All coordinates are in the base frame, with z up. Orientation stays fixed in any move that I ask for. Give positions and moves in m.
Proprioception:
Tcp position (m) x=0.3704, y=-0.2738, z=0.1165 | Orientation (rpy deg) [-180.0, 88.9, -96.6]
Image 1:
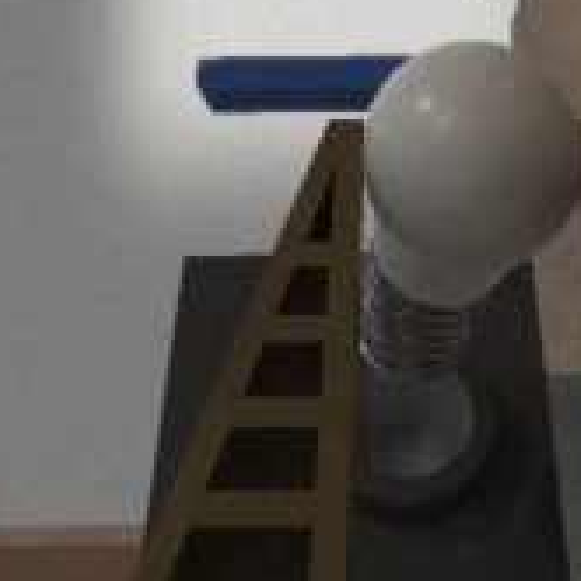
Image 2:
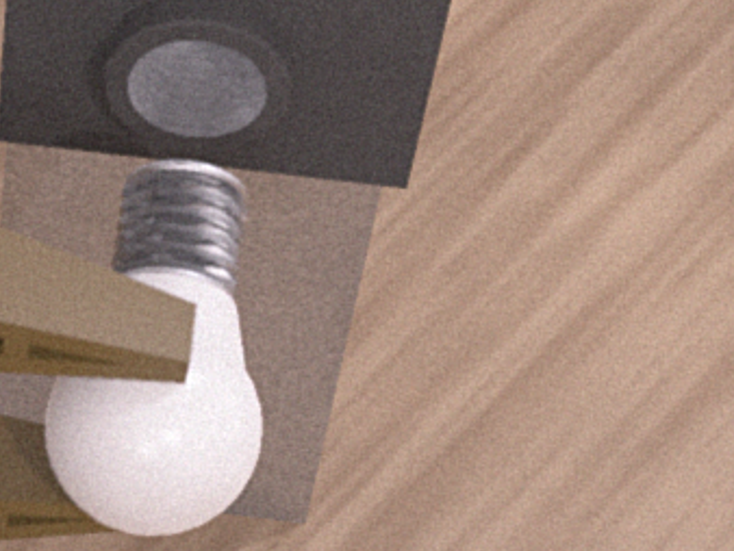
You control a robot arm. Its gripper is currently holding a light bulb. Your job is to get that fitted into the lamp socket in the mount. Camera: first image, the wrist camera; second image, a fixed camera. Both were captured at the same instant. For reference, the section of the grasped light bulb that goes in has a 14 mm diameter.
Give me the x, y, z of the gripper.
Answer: x=0.3704, y=-0.2738, z=0.1165

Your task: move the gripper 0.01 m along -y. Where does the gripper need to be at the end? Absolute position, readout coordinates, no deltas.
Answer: x=0.3704, y=-0.2838, z=0.1165
